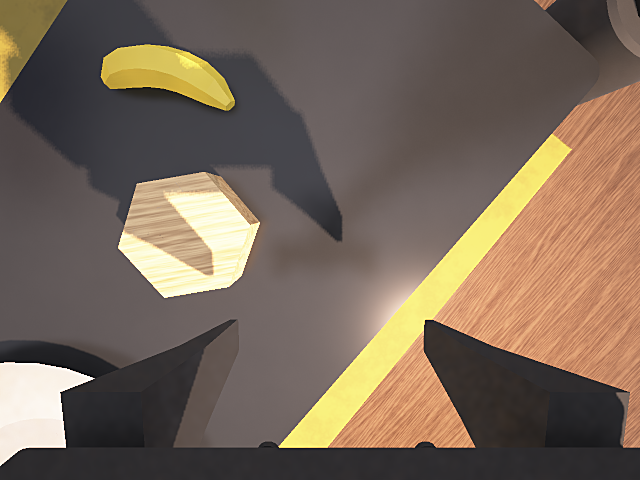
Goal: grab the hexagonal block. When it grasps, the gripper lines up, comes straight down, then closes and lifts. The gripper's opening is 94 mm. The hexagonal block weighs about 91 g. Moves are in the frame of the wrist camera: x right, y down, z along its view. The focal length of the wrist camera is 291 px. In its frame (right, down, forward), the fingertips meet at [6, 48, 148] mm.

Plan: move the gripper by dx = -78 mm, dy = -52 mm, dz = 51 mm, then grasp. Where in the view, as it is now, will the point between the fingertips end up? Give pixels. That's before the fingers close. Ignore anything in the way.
[214, 233]

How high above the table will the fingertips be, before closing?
19 mm

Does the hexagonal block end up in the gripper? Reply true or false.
false
